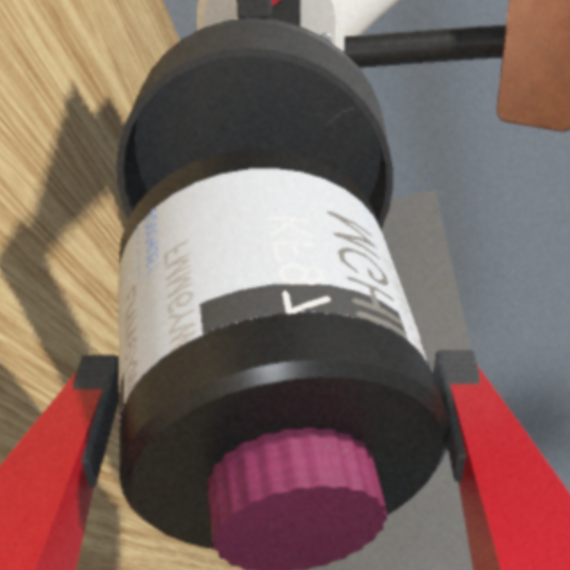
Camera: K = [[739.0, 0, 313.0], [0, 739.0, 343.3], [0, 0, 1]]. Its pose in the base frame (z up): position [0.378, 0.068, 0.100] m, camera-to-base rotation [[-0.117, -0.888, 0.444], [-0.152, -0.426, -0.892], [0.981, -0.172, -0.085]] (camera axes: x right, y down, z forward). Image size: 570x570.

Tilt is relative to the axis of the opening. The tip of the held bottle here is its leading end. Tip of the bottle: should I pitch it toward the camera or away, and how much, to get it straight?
Away, 7°

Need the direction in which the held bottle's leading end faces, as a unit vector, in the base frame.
[0.97, -0.24, -0.10]

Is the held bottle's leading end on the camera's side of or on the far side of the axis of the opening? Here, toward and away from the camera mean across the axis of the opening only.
far side

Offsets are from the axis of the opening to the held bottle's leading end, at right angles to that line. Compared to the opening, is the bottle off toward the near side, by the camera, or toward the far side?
Toward the far side, 11 mm.

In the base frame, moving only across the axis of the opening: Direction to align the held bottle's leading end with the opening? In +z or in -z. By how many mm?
3 mm +z

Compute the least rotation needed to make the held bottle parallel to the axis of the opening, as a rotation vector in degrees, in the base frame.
[-3, -7, -10]

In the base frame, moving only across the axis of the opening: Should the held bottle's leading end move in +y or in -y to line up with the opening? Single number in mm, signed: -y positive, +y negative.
-10

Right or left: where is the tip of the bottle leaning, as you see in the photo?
left
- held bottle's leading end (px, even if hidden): (251, 255)
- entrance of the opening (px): (255, 188)
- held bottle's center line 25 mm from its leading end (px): (264, 326)
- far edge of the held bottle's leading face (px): (241, 337)
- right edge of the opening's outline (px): (384, 203)
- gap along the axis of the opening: 14 mm
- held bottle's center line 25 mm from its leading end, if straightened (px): (245, 316)
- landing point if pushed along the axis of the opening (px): (254, 226)
